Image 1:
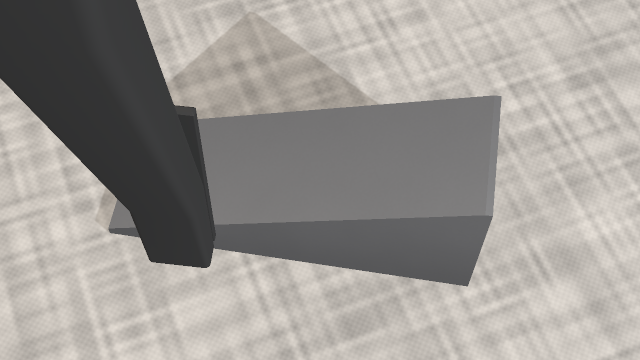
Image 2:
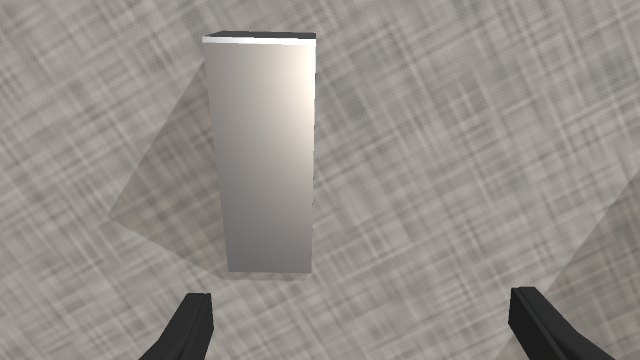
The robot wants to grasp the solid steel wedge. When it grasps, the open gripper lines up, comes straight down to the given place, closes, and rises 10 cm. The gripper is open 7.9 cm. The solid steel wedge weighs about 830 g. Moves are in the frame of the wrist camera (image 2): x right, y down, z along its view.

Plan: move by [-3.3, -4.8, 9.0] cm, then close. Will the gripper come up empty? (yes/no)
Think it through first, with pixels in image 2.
Open fingertips: [175, 149] and [360, 145]
Their height above the table: 1.4 cm
Way in: clear.
The fingers overlap it by 1.6 cm from their tips.
Width at the pads: 3.9 cm
Once gripped, the pads press on it head-on.
Weight: about 830 g
Center of mass: [266, 130], 0.7 cm horizontally from the middle of where it's gripped
The pads can hold that.
Answer: no

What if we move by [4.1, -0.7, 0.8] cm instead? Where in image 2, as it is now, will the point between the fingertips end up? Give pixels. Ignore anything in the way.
[502, 275]

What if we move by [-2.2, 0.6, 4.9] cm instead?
[288, 295]

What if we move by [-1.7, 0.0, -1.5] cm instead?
[293, 322]

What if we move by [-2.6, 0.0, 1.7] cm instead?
[270, 294]

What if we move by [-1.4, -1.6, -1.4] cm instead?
[308, 256]

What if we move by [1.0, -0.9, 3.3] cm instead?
[383, 256]

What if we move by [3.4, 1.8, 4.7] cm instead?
[448, 327]

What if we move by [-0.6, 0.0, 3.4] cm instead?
[336, 284]
